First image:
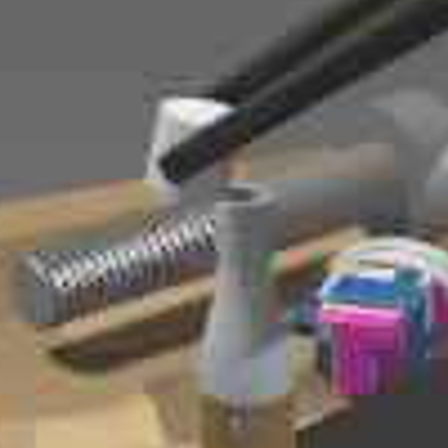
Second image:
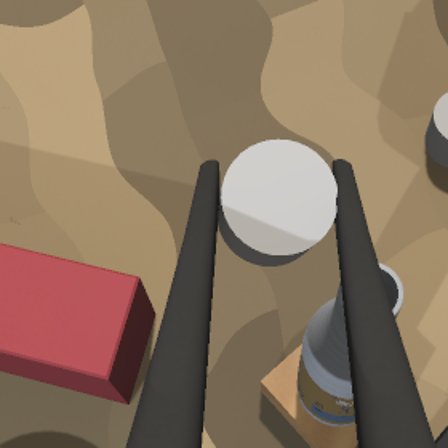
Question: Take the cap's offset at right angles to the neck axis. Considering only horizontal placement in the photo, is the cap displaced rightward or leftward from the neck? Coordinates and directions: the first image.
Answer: It's displaced leftward.
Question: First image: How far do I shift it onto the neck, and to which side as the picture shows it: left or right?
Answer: 11 mm to the right
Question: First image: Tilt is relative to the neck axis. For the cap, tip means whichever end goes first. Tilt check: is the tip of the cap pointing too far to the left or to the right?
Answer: left
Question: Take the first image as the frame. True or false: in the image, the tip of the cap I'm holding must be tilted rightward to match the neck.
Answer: True
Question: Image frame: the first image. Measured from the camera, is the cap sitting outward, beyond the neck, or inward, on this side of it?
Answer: Inward
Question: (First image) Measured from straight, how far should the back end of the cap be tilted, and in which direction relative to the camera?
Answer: 4.8°, toward the camera
